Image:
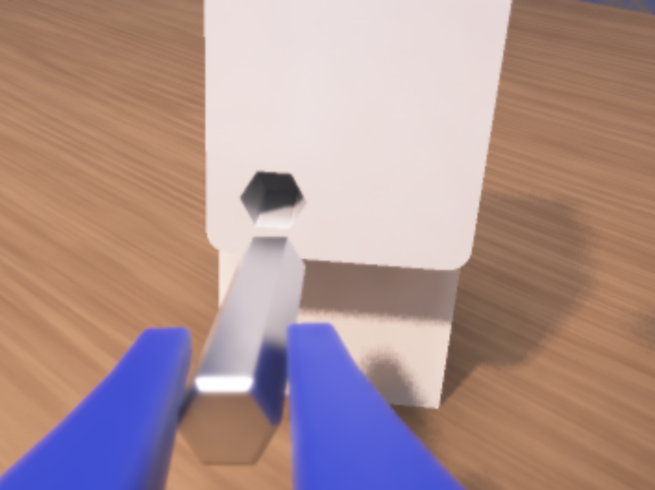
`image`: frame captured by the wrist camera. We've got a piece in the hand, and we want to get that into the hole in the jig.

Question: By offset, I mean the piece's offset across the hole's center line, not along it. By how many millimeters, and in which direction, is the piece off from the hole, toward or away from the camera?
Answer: 2.3 mm away from the camera
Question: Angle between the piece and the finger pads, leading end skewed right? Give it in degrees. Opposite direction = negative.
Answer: +4
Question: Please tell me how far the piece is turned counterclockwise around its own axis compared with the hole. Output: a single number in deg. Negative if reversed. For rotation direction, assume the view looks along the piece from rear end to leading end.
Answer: +4
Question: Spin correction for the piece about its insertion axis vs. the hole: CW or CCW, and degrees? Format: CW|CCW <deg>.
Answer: CW 4
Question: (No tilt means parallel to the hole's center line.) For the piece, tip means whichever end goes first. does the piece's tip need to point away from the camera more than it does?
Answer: no
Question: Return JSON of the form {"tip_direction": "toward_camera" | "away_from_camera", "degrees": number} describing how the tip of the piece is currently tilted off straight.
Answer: {"tip_direction": "away_from_camera", "degrees": 11}
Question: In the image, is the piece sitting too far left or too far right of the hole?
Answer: Right
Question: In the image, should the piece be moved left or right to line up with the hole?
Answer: Left
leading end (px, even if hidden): (271, 264)
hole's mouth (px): (273, 200)
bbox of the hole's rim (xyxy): [241, 171, 305, 228]
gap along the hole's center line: 23.1 mm
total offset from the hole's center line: 3.8 mm
